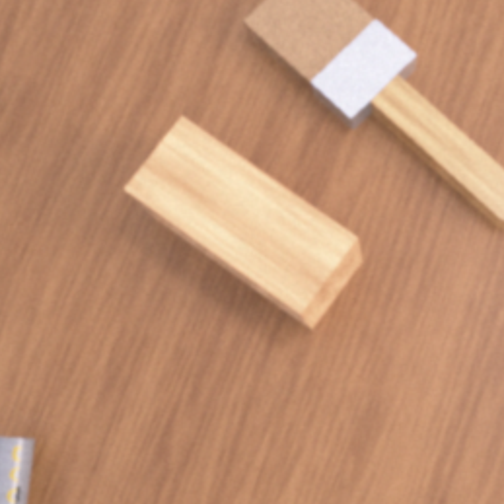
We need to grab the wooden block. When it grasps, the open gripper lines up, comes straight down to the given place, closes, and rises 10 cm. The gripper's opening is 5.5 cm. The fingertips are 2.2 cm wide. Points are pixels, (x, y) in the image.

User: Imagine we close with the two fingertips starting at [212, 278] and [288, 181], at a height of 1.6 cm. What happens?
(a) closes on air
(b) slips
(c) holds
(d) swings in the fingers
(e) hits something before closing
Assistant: c
